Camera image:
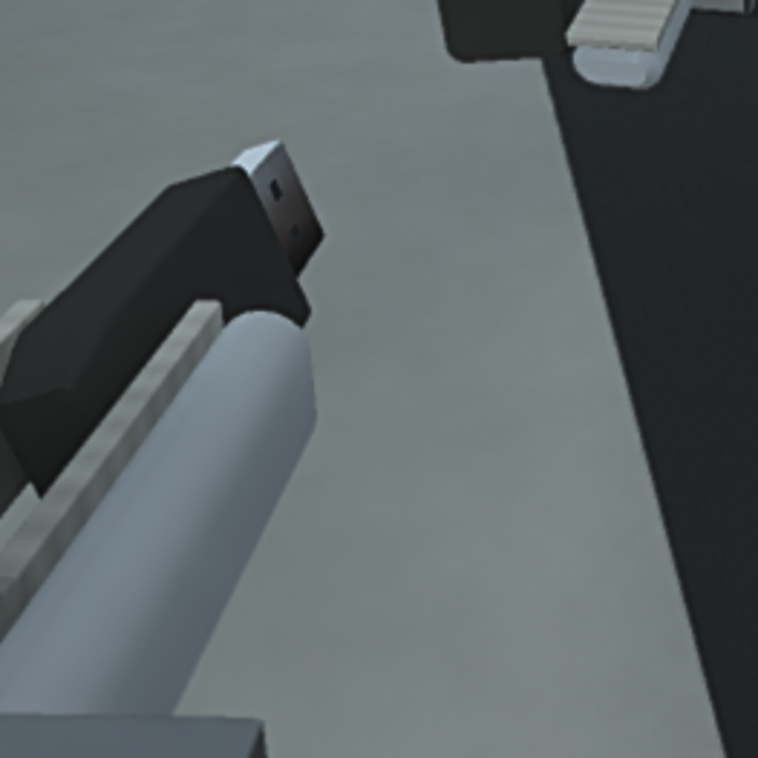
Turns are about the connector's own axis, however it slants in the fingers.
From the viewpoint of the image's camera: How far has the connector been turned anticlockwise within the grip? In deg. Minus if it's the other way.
19
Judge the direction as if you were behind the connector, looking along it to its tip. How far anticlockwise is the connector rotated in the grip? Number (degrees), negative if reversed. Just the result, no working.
19
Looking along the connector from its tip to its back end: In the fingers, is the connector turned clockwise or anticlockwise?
Clockwise
